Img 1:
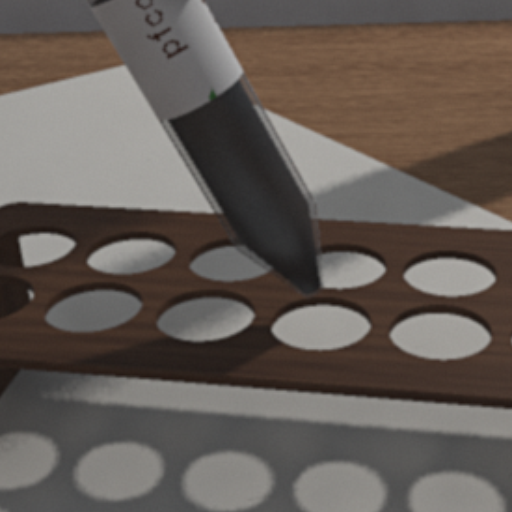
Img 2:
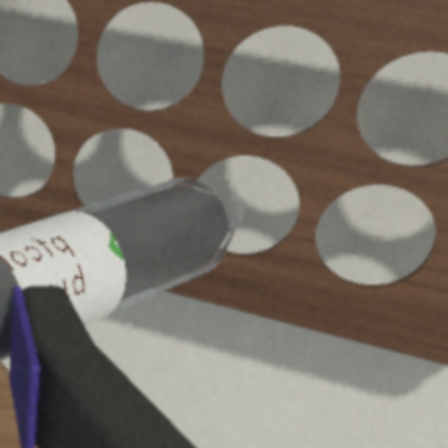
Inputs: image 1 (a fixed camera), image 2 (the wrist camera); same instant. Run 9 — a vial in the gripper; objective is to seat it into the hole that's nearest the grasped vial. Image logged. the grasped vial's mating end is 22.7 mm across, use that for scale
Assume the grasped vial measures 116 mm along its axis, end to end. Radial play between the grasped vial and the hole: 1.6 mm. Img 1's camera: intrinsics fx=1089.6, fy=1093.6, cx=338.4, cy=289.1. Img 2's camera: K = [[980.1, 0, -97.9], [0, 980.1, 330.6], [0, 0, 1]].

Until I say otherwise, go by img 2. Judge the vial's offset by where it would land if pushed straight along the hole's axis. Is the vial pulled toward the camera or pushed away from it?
pulled

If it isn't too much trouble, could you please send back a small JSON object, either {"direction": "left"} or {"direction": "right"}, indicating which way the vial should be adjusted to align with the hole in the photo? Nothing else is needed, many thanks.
{"direction": "right"}

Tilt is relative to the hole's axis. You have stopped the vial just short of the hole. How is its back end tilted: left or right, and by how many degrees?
Left, 25.7°

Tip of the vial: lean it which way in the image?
Left

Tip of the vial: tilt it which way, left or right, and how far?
25.7° to the left
